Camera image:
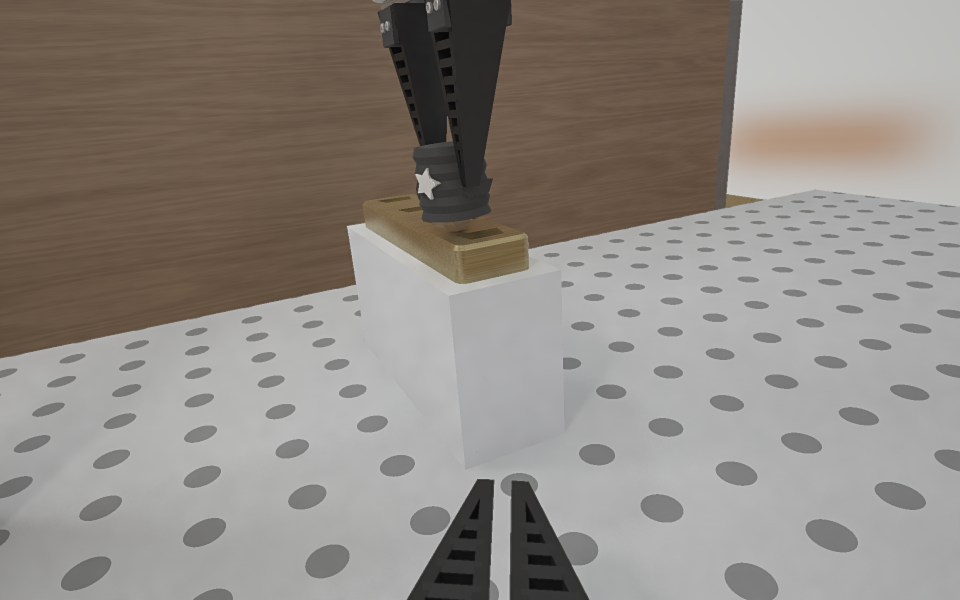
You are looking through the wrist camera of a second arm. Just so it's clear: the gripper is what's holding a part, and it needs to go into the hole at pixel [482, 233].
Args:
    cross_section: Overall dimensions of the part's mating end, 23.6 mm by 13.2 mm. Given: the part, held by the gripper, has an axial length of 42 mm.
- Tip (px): (458, 229)
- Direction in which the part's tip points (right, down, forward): [0.11, 0.93, 0.34]
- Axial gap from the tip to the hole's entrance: 1 mm
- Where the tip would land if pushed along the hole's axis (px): (458, 230)
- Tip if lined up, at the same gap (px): (481, 232)
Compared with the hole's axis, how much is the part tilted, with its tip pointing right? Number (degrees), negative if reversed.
2
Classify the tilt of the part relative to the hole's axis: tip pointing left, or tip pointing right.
Right
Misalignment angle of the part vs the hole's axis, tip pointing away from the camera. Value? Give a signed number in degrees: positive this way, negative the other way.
-1
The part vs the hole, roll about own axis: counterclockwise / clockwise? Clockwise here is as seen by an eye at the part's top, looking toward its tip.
Counterclockwise
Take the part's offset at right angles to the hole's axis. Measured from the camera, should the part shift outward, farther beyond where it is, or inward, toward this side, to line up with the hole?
Inward
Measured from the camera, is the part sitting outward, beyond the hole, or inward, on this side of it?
Outward
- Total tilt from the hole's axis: 2 degrees
